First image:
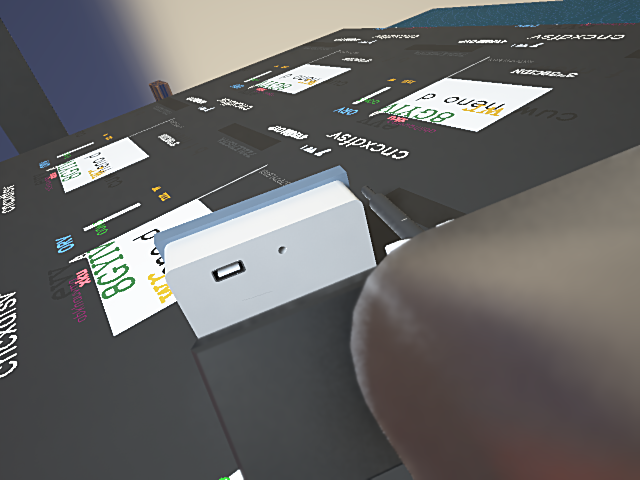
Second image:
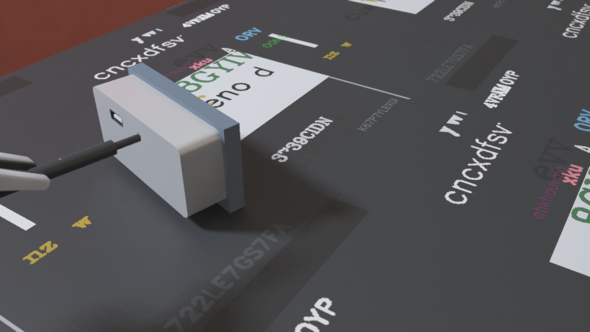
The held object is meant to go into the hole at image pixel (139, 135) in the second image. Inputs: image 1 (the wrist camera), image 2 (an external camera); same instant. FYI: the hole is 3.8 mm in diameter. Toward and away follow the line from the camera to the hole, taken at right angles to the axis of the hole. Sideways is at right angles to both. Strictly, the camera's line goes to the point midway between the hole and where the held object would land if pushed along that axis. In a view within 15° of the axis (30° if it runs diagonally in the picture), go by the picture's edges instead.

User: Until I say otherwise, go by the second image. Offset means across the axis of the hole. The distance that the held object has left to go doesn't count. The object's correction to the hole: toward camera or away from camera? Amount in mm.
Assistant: Away from camera, 43.7 mm.
